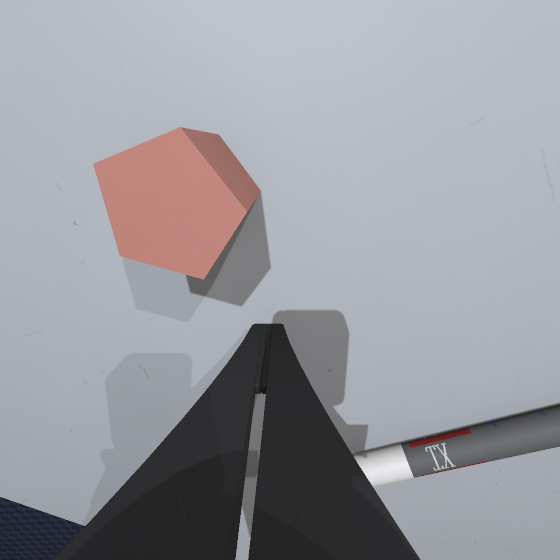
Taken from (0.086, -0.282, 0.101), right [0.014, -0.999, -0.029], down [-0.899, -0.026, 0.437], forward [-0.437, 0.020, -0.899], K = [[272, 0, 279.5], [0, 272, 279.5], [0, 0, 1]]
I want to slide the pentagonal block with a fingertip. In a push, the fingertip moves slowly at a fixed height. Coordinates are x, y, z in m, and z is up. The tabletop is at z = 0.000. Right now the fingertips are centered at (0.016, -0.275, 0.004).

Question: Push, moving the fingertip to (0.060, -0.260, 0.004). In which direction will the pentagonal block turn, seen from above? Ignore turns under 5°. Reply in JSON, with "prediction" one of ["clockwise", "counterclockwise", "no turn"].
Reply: {"prediction": "no turn"}

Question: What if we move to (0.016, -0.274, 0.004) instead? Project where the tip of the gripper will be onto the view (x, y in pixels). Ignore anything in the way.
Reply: (266, 326)

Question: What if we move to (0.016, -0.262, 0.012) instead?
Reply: (234, 337)

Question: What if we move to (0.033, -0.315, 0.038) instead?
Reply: (399, 351)
